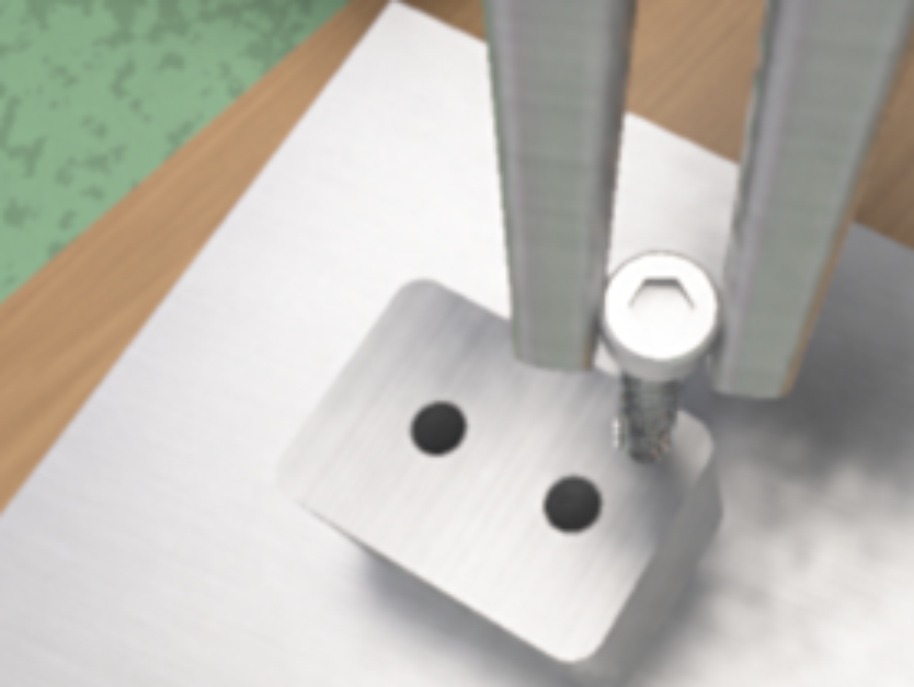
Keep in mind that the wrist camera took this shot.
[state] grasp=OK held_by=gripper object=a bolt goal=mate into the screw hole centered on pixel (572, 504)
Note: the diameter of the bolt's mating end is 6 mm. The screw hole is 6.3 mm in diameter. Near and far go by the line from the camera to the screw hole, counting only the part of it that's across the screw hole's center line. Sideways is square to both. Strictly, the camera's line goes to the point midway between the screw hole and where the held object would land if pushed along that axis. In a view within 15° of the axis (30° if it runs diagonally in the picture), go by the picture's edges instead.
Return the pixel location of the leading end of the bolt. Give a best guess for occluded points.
(643, 436)

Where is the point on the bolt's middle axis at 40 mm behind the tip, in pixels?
(660, 312)

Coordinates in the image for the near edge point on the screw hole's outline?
(584, 531)

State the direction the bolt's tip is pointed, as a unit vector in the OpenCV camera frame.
[-0.07, 0.32, 0.95]

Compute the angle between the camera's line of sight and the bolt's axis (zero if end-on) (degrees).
13.8°

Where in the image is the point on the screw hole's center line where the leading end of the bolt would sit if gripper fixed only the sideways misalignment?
(570, 501)

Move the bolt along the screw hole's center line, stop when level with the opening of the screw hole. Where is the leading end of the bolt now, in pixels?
(645, 440)

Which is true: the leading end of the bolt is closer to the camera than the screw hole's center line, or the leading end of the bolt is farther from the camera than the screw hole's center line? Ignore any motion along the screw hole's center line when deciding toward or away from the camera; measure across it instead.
Farther

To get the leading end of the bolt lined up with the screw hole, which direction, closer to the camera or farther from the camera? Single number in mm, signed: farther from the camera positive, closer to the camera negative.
-2.9

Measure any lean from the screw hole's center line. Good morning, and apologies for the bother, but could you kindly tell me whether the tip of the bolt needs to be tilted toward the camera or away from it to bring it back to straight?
Toward

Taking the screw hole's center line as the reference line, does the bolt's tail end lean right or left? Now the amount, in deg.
Right, 5.5°

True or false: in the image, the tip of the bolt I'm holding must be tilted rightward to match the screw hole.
True
